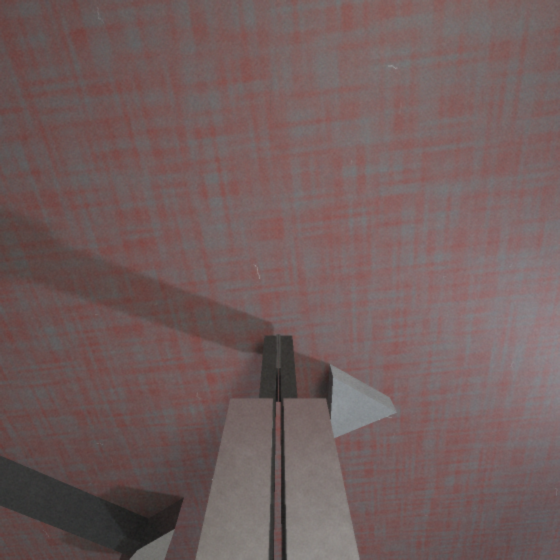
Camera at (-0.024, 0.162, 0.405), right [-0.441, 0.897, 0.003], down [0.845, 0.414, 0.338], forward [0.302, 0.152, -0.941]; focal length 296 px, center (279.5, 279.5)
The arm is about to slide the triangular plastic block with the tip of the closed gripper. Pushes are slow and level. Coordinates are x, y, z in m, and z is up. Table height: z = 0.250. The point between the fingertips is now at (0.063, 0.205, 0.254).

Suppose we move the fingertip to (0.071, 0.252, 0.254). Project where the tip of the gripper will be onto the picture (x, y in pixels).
(341, 387)

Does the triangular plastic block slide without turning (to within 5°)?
No
